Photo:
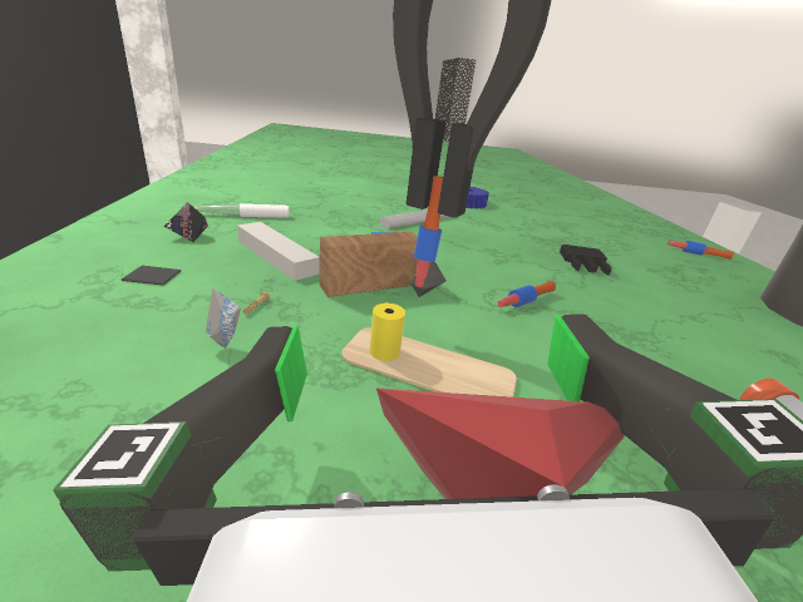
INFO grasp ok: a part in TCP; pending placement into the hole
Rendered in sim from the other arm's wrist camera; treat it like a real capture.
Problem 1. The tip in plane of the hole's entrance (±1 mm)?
yes
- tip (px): (419, 285)
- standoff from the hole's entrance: 0.7 mm
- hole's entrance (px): (389, 311)
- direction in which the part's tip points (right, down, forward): [-0.17, 0.91, 0.38]
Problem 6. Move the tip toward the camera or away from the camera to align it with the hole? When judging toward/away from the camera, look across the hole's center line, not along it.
toward
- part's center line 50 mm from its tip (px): (439, 184)
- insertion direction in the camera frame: [-0.11, 0.87, 0.48]
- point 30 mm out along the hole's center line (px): (396, 247)
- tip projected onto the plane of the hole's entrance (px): (418, 286)
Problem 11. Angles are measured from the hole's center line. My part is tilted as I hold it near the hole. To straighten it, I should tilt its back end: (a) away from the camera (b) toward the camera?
b
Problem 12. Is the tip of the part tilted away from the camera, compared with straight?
No
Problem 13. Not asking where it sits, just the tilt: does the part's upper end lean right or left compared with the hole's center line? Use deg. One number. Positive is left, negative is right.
-3
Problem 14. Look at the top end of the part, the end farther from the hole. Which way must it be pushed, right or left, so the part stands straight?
Left
